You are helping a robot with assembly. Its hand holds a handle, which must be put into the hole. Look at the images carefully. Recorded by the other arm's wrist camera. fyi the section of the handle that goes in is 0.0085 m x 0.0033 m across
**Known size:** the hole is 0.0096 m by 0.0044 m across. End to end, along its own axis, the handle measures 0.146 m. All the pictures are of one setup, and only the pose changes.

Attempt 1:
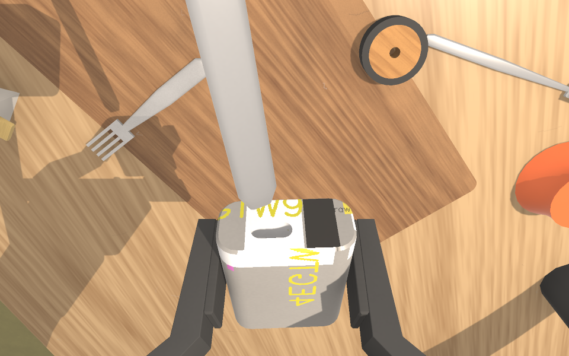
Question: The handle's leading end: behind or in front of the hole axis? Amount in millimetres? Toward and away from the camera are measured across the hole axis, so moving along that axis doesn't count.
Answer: behind, 1 mm
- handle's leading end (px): (260, 204)
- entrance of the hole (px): (271, 230)
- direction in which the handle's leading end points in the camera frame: [0.11, 0.76, 0.64]
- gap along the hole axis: 8 mm

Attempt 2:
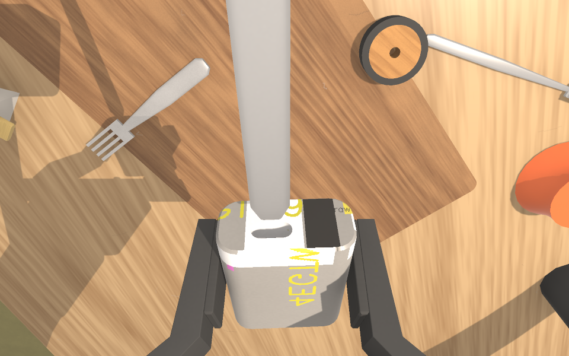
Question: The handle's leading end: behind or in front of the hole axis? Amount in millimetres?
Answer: 0 mm
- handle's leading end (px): (270, 216)
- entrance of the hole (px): (271, 230)
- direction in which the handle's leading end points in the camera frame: [0.01, 0.70, 0.71]
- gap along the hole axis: 5 mm

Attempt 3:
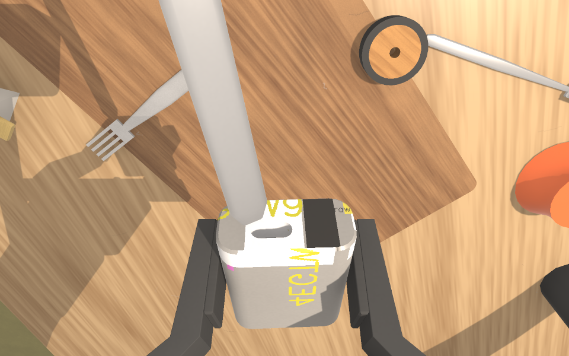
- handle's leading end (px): (252, 219)
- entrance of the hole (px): (271, 230)
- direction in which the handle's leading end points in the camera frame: [0.13, 0.76, 0.64]
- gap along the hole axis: 4 mm

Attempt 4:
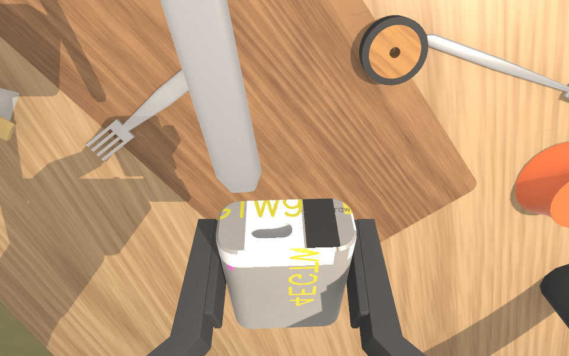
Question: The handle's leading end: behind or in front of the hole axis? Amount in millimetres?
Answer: in front, 2 mm
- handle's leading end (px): (242, 188)
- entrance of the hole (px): (271, 230)
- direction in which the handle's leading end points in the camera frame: [0.11, 0.75, 0.66]
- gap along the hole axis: 17 mm

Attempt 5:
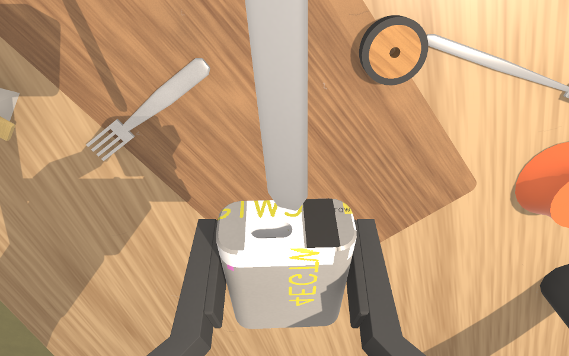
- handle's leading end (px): (288, 205)
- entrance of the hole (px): (271, 230)
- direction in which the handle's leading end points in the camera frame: [0.04, 0.69, 0.72]
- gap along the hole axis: 9 mm

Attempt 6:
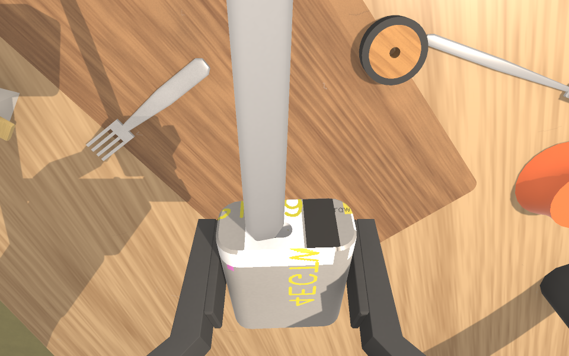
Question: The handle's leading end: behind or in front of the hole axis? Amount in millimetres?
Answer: in front, 2 mm
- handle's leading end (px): (265, 236)
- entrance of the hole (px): (271, 230)
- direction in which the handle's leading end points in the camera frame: [-0.03, 0.70, 0.71]
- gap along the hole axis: 0 mm

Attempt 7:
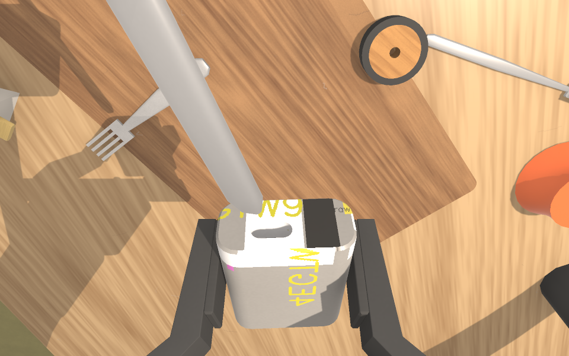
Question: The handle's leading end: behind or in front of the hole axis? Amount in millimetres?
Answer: 0 mm
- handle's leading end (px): (251, 209)
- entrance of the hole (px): (271, 230)
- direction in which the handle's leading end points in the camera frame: [0.28, 0.69, 0.67]
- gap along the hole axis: 8 mm

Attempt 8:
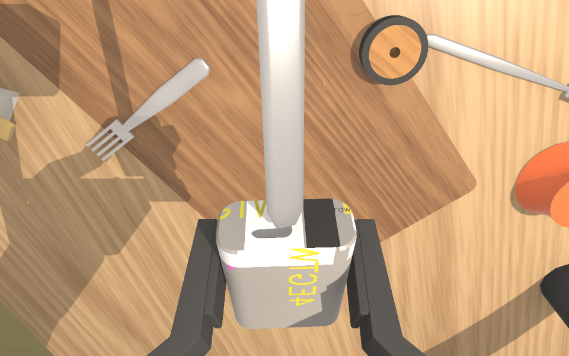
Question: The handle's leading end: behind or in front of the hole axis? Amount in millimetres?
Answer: behind, 1 mm
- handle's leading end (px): (285, 224)
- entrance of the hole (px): (271, 230)
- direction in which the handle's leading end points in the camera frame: [0.02, 0.88, 0.47]
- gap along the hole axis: 1 mm
